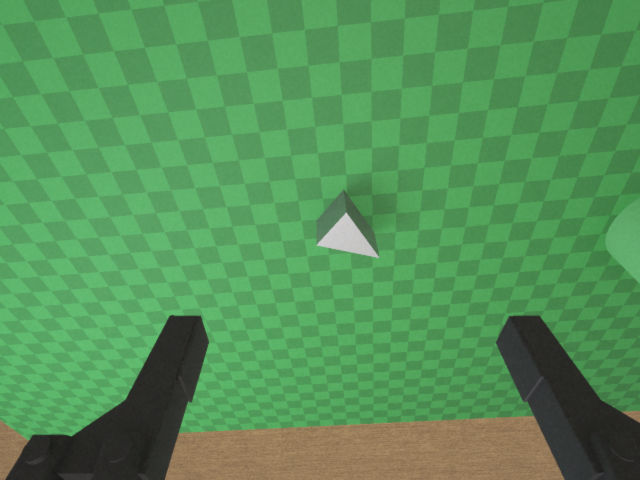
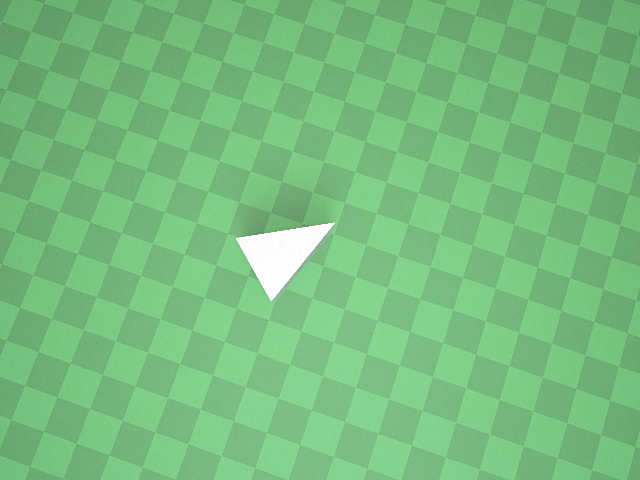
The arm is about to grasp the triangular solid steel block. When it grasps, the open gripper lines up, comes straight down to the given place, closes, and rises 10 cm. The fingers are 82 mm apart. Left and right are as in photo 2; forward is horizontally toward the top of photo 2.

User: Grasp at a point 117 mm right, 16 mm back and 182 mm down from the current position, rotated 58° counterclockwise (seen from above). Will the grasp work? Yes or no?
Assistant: Yes
